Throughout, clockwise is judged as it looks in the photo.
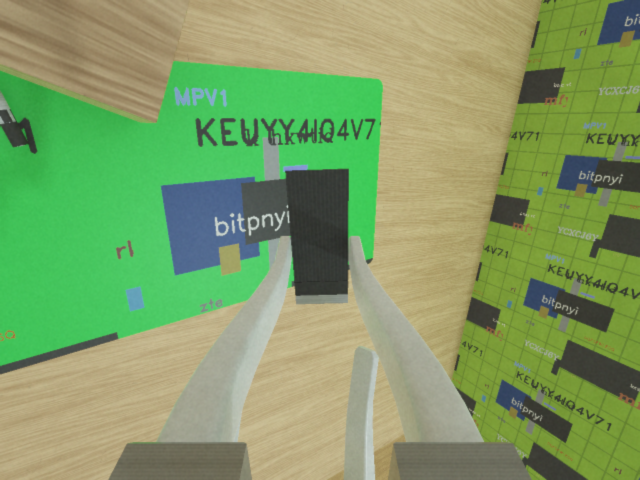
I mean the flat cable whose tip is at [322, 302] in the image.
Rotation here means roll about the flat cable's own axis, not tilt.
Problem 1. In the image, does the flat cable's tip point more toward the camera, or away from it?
Away
